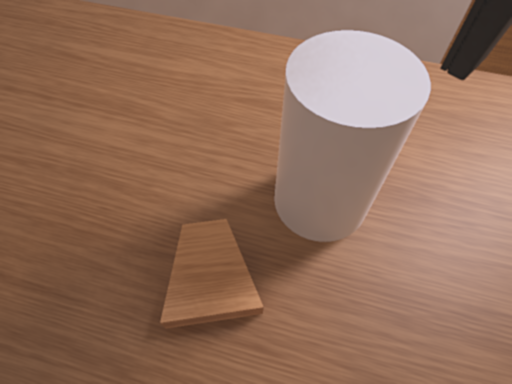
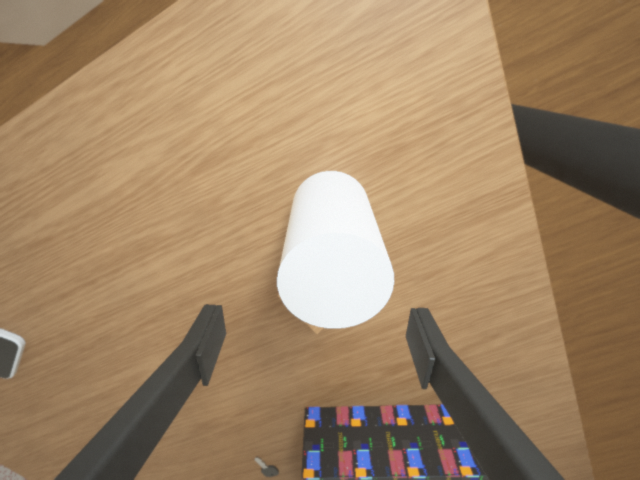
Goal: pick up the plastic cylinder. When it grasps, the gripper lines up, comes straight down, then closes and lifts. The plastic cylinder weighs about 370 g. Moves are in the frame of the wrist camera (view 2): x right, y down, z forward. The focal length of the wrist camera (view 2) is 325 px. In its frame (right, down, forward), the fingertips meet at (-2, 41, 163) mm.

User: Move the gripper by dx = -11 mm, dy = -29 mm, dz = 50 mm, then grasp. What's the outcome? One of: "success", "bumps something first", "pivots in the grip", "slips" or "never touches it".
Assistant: bumps something first
